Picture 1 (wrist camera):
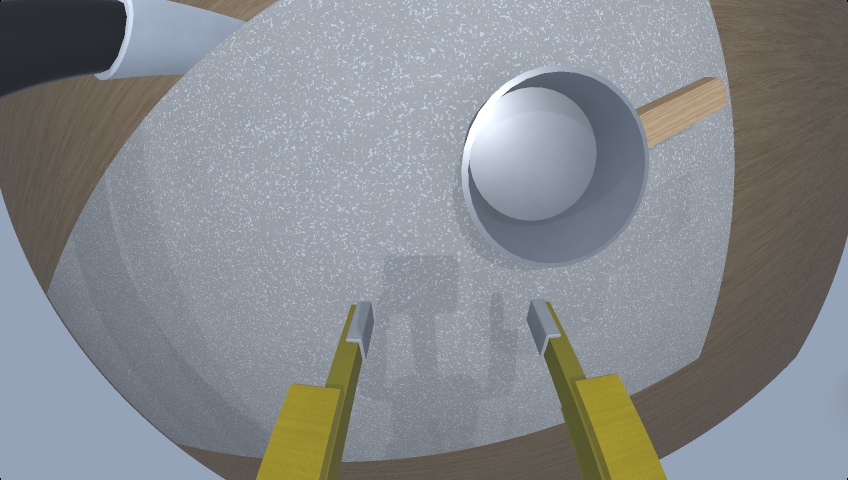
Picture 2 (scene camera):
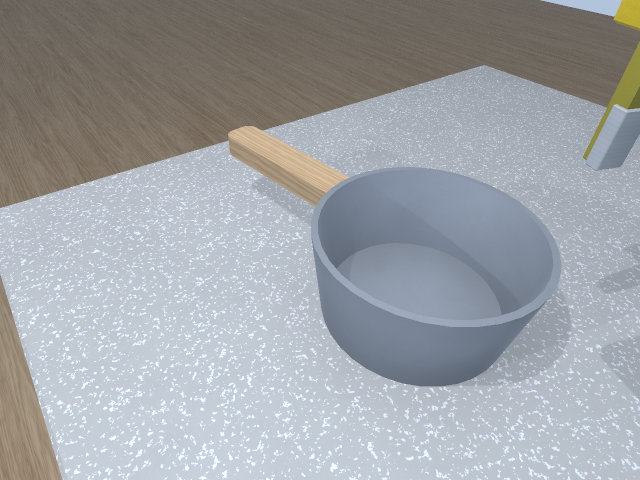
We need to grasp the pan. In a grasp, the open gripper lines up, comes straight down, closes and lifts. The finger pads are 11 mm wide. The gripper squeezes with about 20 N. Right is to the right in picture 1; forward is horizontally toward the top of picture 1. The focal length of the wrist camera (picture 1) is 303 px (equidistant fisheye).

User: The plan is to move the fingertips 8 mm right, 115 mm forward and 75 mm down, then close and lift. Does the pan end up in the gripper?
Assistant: No

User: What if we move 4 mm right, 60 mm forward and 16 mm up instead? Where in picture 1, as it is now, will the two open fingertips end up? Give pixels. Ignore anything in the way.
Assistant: (362, 200) and (578, 201)

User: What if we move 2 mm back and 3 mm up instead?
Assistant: (372, 319) and (528, 316)

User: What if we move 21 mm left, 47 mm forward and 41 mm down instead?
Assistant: (340, 189) and (481, 187)

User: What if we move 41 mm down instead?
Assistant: (383, 267) and (509, 266)
